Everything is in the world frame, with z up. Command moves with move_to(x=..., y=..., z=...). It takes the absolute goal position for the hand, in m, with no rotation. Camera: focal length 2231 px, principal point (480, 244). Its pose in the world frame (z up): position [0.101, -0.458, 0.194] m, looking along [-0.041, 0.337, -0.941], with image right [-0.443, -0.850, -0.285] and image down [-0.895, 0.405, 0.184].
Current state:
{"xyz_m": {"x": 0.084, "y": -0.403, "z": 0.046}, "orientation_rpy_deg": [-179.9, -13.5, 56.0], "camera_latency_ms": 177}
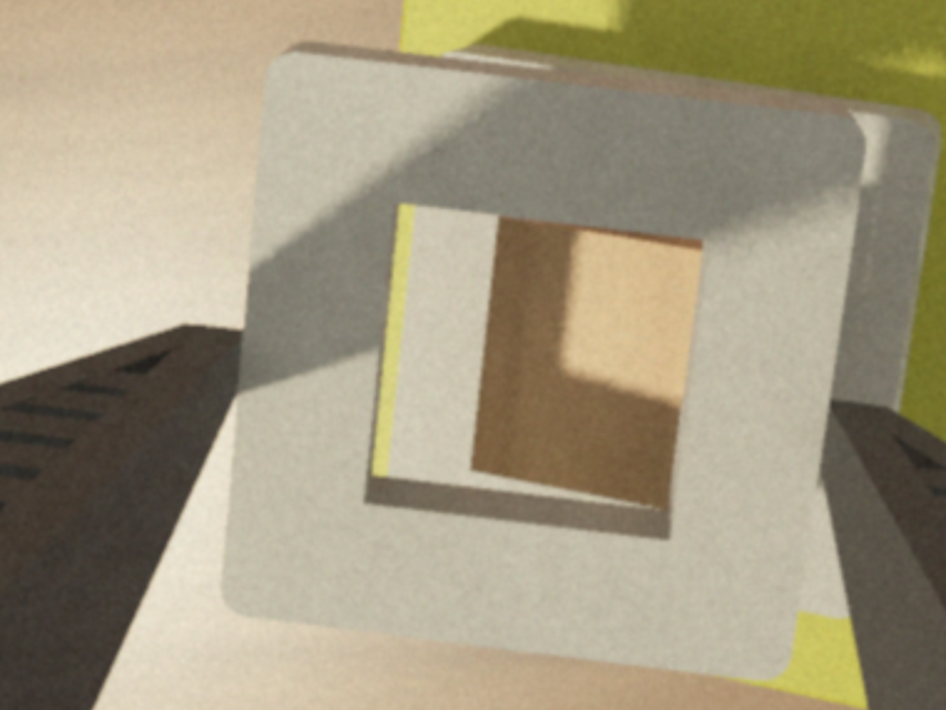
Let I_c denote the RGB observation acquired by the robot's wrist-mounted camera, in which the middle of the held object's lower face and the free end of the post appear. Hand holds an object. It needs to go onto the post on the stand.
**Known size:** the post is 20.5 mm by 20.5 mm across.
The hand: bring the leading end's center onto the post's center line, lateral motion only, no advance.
move_to(x=0.079, y=-0.405, z=0.046)
